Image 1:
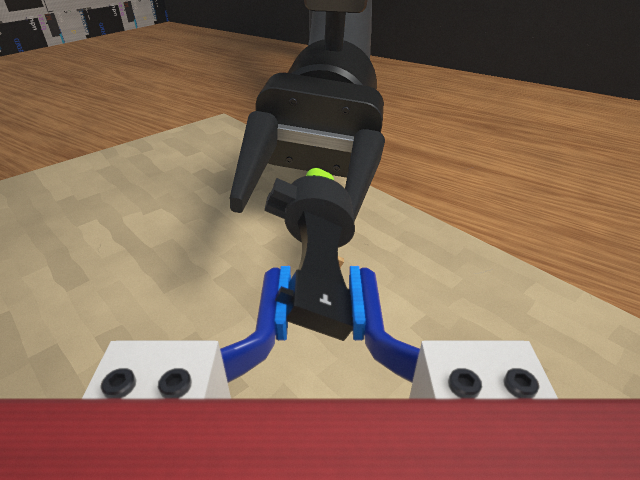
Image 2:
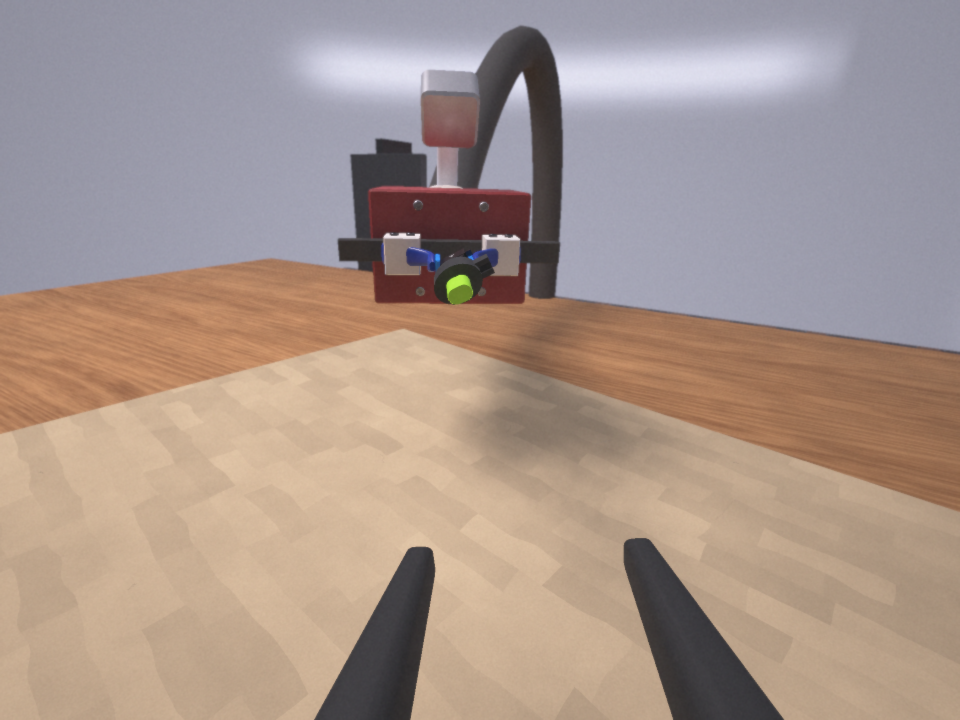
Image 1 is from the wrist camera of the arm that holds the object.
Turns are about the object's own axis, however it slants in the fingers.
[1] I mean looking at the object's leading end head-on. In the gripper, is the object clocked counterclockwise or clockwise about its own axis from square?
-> Counterclockwise
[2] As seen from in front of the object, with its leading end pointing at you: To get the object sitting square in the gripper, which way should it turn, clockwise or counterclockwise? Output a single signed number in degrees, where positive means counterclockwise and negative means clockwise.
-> -26.6
